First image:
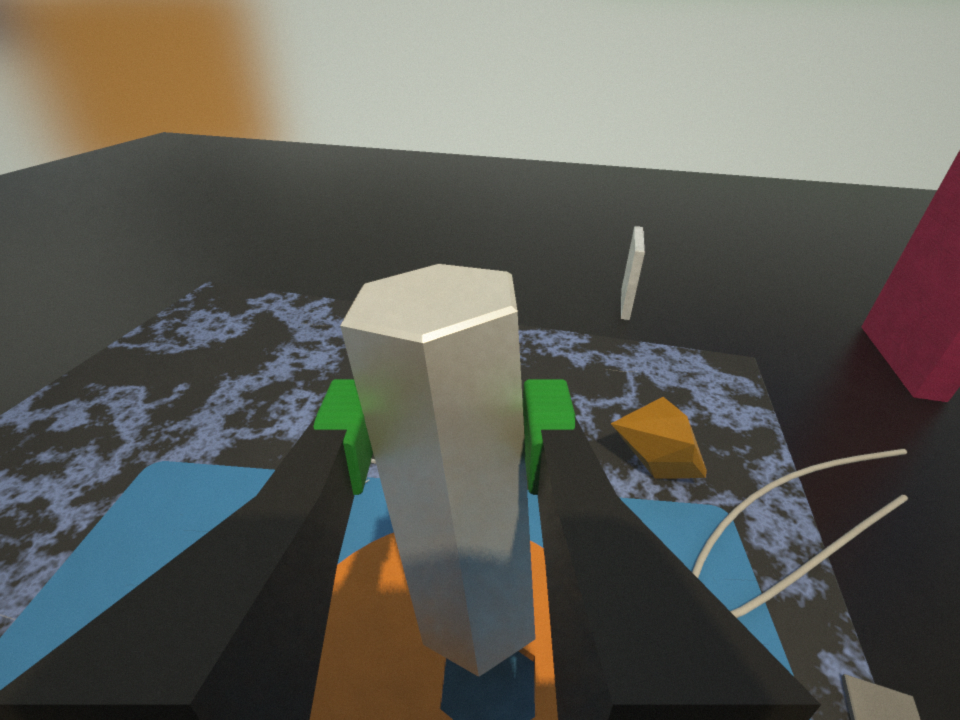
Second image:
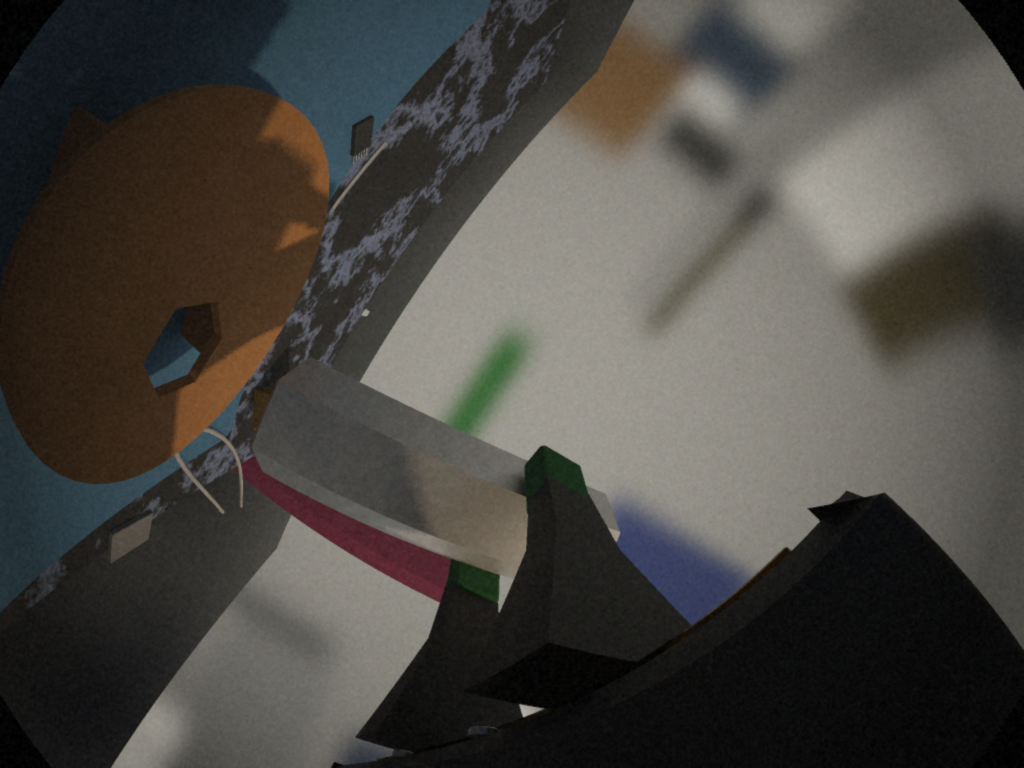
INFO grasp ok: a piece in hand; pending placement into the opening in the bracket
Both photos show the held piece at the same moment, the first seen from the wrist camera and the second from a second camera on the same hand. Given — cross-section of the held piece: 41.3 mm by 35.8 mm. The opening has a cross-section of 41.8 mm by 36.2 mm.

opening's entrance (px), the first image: (489, 681)
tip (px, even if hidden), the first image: (479, 613)
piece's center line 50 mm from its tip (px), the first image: (463, 507)
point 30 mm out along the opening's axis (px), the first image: (491, 645)
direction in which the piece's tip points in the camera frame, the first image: [0.09, 0.86, 0.50]
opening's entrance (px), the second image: (186, 349)
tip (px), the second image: (282, 413)
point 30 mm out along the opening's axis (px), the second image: (237, 396)
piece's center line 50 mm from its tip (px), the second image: (418, 480)
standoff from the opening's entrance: 47.6 mm
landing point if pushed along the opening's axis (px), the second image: (192, 337)
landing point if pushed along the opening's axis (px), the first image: (477, 674)

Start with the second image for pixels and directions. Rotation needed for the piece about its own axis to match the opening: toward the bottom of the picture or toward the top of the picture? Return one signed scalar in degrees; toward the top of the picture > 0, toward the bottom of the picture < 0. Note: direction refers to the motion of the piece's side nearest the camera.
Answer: 4

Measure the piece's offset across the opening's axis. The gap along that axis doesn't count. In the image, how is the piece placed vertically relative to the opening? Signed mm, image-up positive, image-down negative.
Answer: +4.8 mm

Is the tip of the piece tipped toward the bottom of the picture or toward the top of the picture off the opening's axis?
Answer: down
